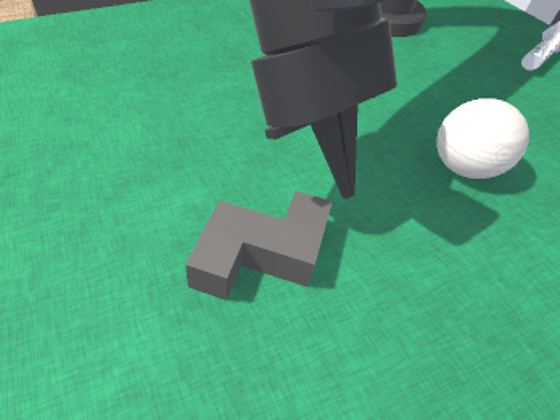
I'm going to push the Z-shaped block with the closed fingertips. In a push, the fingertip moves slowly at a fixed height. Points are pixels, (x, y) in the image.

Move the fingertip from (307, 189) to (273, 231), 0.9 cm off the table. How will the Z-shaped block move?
It slides along with almost no turn.
